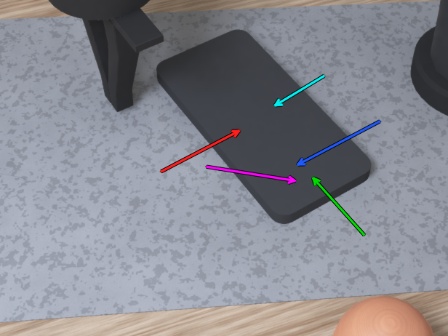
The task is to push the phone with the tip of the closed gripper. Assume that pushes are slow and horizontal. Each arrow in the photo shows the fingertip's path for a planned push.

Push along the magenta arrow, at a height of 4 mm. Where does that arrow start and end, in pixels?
From (206, 166) to (294, 180)

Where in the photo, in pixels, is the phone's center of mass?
(259, 118)

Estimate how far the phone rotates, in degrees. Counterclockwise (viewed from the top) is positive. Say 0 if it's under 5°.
21
